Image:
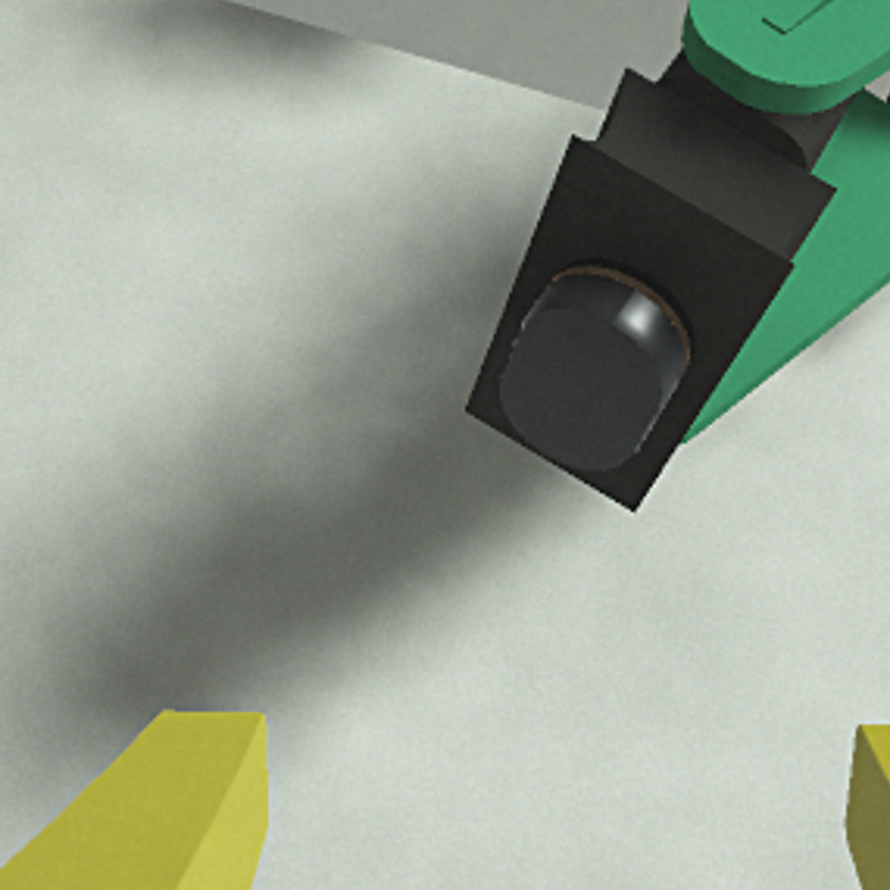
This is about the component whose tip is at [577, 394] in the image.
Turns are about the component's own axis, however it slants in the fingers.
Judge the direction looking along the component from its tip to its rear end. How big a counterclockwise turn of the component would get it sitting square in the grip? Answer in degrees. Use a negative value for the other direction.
6
